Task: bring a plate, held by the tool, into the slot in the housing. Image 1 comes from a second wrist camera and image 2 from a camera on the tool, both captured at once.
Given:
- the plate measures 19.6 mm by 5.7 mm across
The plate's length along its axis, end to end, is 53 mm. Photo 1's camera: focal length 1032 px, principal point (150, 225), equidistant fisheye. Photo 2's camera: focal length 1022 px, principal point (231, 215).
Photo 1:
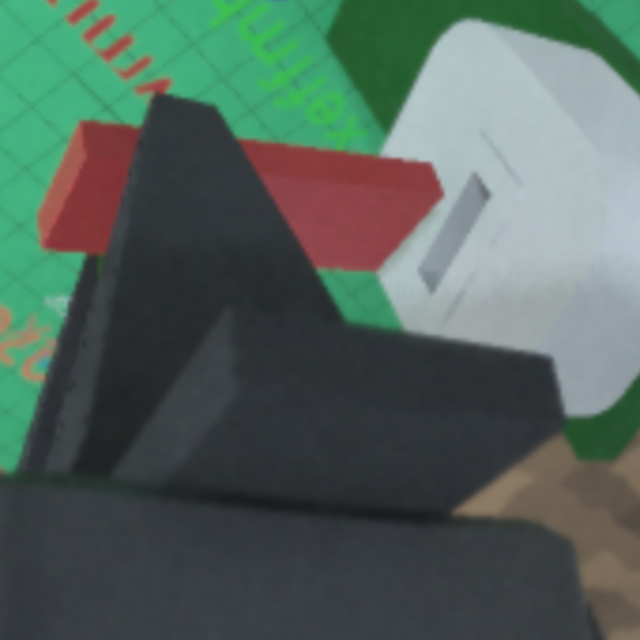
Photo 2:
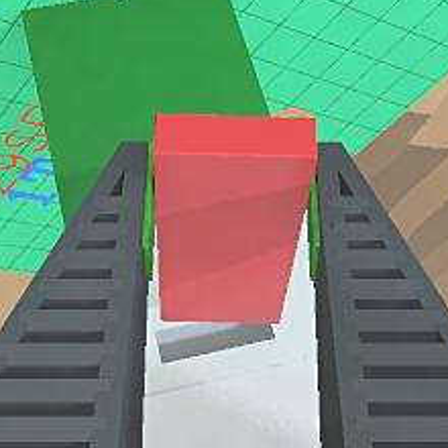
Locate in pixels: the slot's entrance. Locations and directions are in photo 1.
(453, 234)

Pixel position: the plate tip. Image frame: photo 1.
(404, 219)

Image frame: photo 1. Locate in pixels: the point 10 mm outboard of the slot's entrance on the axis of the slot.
(398, 226)

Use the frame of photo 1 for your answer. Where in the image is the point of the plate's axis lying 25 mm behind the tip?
(255, 205)

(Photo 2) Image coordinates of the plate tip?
(220, 306)

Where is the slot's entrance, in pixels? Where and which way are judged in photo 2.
(214, 334)

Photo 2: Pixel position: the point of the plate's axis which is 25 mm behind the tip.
(226, 238)

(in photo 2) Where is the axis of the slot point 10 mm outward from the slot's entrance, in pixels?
(215, 309)

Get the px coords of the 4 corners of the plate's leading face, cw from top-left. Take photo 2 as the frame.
(161, 289), (278, 292), (279, 324), (160, 321)

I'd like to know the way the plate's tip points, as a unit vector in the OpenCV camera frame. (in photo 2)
[-0.05, 0.47, 0.88]

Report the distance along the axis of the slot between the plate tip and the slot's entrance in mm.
9 mm

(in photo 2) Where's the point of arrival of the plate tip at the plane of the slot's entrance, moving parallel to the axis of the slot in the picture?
(219, 330)

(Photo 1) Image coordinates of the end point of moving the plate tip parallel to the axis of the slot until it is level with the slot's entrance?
(453, 226)

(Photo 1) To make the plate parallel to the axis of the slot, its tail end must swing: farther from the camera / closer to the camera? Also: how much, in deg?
3 deg farther

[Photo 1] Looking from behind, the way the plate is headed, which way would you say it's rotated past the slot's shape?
Clockwise.

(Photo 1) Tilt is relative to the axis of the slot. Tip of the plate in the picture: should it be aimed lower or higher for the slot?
lower
